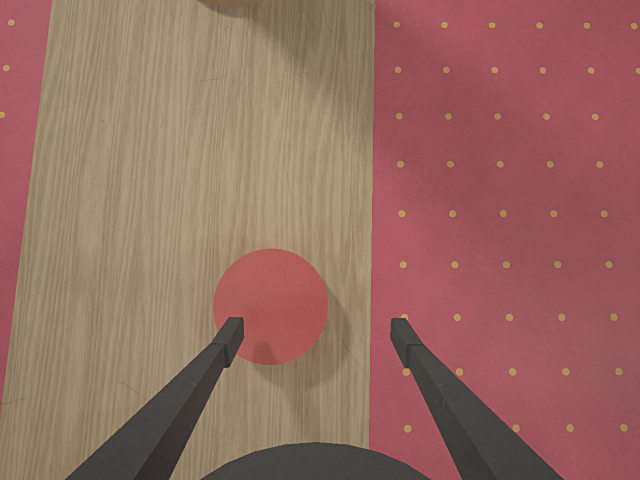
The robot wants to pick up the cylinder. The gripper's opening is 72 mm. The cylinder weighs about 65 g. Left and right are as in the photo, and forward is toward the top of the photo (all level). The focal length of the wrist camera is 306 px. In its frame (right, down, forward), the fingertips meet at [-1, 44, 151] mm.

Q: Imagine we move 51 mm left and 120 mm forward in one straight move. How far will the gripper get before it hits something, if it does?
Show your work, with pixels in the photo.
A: Path of the gripper's tip: [317, 328] to [222, 97]
Height above the table: 39 mm to 39 mm
Nothing is in the way.
Answer: All the way

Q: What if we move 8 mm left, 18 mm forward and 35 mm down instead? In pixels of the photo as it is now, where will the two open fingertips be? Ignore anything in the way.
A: [246, 287] and [363, 288]

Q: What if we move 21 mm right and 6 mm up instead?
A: [285, 330] and [437, 330]

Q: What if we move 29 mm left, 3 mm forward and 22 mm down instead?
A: [201, 315] and [329, 316]

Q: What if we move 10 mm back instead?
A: [243, 348] and [390, 349]

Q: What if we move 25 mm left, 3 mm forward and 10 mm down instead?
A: [201, 318] and [337, 319]

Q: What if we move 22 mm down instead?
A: [253, 320] and [380, 321]
